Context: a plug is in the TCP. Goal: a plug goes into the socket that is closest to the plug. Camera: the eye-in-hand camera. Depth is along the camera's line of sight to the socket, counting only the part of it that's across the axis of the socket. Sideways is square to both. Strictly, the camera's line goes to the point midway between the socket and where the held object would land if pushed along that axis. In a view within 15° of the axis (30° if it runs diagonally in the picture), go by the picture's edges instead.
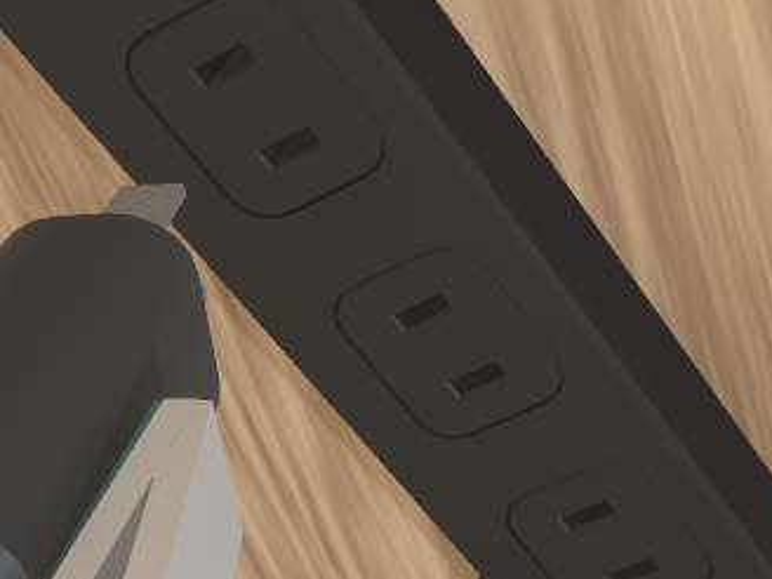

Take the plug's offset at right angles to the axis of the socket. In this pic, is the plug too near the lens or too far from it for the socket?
Too far
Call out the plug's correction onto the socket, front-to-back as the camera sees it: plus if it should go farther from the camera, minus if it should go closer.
-5.1 mm
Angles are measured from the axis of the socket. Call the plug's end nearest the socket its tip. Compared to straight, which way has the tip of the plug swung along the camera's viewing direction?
Away from the camera
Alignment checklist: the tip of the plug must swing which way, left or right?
right
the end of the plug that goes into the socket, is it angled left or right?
left
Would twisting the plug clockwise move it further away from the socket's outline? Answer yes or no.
Yes
